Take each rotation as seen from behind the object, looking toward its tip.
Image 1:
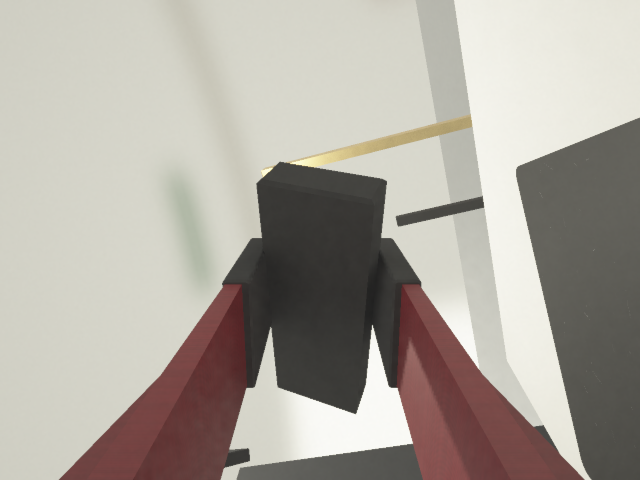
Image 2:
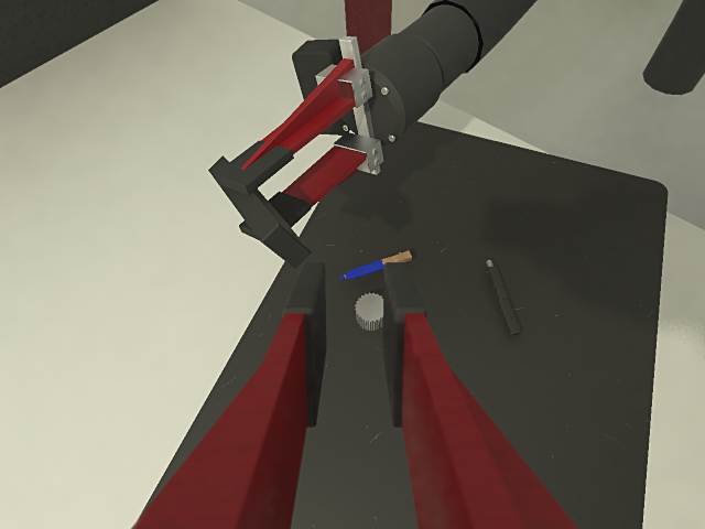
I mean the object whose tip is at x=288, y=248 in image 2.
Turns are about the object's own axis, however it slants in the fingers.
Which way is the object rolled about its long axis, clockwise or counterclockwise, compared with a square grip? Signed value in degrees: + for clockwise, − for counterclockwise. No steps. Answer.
21
